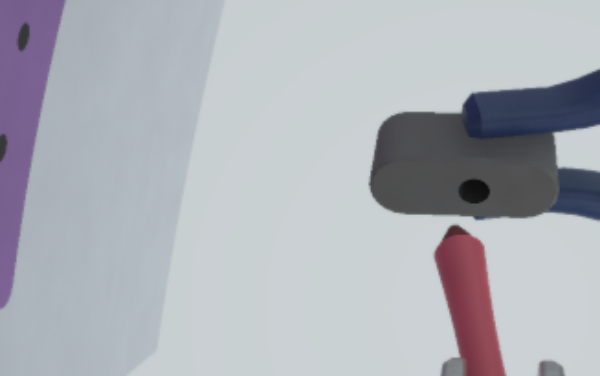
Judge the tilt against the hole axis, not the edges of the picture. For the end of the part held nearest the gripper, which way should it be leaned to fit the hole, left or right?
left
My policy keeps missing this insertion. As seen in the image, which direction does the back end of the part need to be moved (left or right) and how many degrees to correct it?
Left, 10 degrees
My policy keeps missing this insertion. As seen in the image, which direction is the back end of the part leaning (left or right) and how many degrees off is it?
Right, 10 degrees
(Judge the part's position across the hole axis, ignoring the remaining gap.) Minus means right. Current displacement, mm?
3.5 mm
